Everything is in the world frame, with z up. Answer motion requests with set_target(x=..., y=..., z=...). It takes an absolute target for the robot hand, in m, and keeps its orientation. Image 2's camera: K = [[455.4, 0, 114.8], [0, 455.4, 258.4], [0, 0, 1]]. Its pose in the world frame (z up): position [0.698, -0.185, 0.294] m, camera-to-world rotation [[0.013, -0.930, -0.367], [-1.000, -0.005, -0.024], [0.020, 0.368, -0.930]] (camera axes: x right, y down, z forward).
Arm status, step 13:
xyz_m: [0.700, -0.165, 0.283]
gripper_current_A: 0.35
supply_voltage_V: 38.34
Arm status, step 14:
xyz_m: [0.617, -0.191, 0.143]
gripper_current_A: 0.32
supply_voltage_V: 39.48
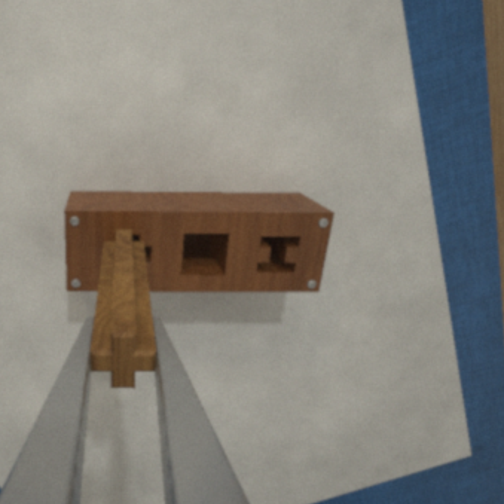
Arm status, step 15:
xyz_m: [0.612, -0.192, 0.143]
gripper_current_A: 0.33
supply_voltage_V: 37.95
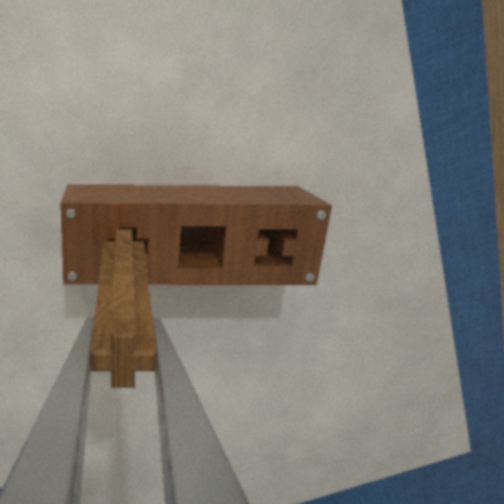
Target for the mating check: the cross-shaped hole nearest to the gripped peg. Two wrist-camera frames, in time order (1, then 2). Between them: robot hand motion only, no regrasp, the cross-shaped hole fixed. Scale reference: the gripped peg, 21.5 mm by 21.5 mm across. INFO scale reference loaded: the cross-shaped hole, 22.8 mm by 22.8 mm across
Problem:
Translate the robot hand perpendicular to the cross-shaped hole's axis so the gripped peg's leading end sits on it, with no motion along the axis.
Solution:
set_target(x=0.612, y=-0.194, z=0.143)

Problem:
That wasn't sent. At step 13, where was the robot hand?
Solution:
[0.700, -0.165, 0.283]

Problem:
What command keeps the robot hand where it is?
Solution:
set_target(x=0.612, y=-0.192, z=0.143)
